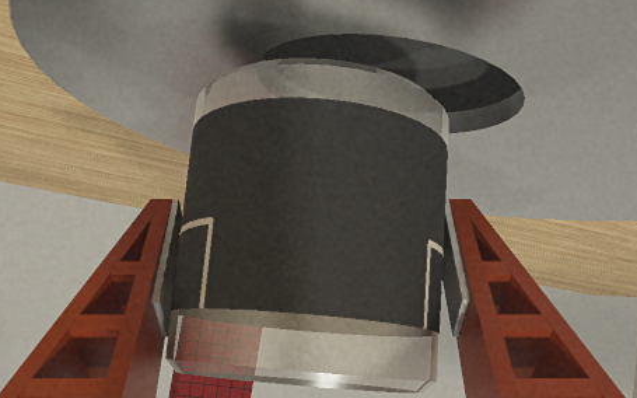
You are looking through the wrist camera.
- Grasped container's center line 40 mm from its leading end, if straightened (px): x=288, y=328

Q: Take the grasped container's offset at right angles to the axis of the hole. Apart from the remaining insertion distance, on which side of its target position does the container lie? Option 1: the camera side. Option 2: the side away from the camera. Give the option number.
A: 2

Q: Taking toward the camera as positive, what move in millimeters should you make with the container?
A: 3.5 mm

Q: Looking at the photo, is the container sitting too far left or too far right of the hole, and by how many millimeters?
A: Too far left, 10.9 mm

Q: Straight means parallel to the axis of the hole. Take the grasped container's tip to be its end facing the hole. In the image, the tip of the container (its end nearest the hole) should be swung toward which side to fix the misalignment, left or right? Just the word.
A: right
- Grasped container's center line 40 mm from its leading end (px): x=304, y=330
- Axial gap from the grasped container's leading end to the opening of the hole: 4.0 mm

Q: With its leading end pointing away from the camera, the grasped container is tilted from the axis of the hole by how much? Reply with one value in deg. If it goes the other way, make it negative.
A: +5

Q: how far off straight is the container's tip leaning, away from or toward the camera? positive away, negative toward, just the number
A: +5°
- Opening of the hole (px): x=386, y=93
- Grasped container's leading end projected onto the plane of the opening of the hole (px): x=326, y=90
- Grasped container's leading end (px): x=322, y=111
